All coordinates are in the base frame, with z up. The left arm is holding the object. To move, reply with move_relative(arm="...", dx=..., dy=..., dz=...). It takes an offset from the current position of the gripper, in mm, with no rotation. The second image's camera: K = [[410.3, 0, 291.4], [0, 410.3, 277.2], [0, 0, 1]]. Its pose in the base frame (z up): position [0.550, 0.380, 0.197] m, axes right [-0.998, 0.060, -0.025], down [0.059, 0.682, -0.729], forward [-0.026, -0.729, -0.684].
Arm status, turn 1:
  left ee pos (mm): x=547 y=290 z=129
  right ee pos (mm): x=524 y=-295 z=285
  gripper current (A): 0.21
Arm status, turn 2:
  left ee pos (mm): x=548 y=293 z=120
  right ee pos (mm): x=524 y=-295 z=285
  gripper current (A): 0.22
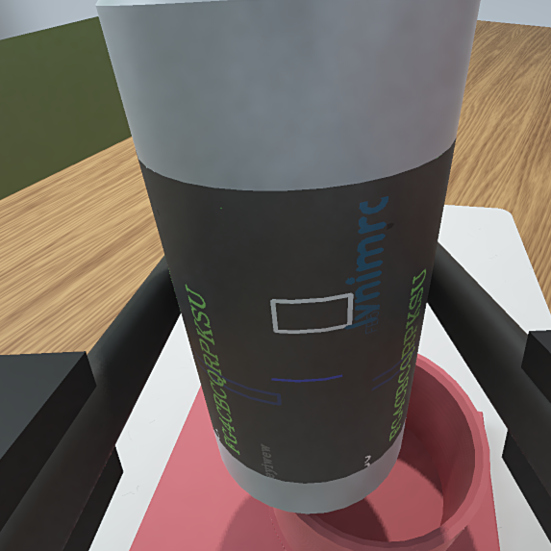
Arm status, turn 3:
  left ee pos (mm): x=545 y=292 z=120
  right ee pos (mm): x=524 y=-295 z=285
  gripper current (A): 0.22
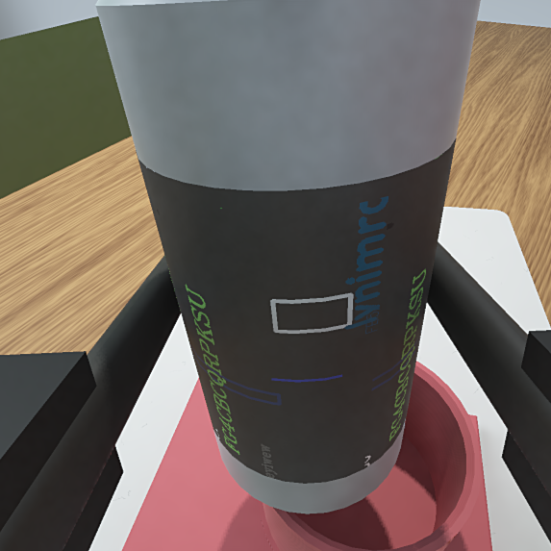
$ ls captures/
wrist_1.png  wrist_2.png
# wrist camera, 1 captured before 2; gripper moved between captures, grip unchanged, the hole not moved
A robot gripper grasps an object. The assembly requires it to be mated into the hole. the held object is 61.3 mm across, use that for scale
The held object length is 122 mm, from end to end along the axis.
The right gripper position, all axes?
x=524 y=-295 z=285
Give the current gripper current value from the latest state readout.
0.22 A
